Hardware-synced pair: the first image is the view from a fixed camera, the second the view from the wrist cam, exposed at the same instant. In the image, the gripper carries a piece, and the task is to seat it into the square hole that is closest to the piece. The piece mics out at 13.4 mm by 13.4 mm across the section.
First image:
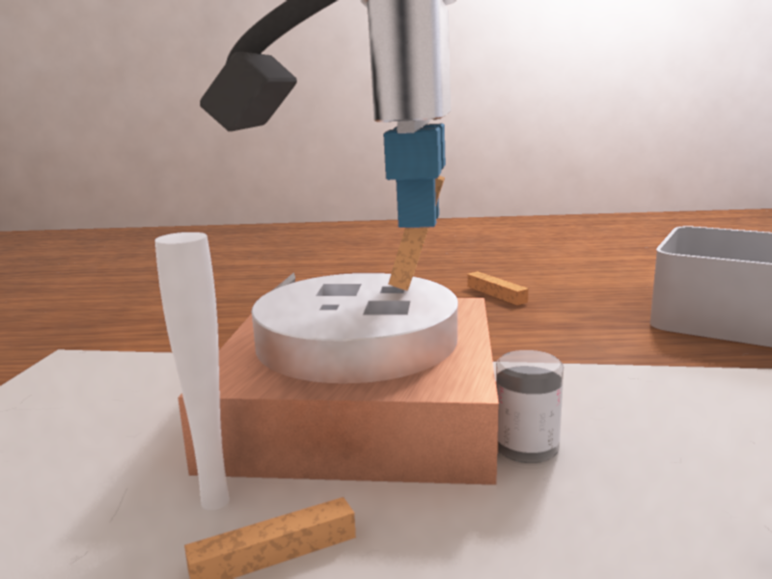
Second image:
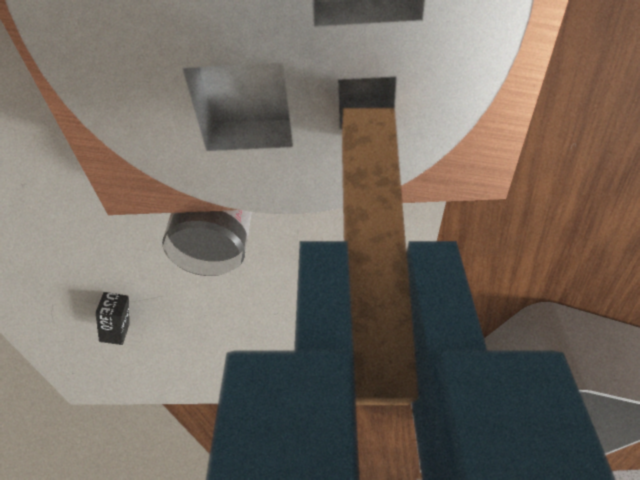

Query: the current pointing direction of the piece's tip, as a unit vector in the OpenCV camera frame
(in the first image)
[-0.28, 0.90, 0.34]
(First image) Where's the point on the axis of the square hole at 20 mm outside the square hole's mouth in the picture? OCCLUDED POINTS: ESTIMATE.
[391, 259]
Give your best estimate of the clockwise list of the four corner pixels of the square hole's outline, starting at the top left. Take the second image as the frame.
[338, 79], [396, 76], [393, 126], [339, 129]
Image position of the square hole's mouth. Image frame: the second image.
[366, 104]
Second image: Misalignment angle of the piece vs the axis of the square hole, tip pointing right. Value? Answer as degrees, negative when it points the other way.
3
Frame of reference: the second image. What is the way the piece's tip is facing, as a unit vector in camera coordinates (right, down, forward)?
[0.00, -0.91, 0.42]
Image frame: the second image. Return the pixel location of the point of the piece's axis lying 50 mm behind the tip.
[375, 300]
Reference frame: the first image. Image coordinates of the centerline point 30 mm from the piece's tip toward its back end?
[413, 240]
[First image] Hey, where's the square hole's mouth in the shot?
[392, 289]
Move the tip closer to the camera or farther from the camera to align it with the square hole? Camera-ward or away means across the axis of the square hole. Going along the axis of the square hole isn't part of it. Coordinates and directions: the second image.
Closer
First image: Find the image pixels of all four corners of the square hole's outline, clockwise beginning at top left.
[382, 286], [405, 286], [403, 293], [379, 293]
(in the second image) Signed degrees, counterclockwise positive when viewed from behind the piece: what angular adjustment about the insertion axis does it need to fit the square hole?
+3
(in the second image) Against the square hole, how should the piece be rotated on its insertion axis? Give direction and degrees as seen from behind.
Anticlockwise 3°
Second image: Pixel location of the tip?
[367, 124]
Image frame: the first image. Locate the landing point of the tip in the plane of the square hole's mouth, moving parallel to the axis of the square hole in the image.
[399, 289]
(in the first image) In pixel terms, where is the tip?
[399, 284]
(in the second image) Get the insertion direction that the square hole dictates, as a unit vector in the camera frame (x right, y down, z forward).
[0.00, -0.73, 0.68]
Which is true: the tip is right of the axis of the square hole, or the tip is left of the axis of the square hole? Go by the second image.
Left
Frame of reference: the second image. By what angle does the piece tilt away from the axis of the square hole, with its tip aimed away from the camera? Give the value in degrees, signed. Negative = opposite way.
-18
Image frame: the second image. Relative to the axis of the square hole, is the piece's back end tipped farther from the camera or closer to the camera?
Farther
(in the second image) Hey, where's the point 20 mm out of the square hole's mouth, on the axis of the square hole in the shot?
[372, 147]
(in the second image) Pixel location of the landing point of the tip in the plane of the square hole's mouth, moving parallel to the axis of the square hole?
[366, 117]
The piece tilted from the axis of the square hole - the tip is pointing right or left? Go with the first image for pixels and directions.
Left
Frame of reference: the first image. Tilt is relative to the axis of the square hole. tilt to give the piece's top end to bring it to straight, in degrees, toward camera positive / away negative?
-3°
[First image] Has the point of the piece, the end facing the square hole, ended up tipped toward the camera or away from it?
Away from it
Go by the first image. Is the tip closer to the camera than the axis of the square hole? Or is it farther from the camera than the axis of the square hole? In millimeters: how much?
Closer, 0.5 mm
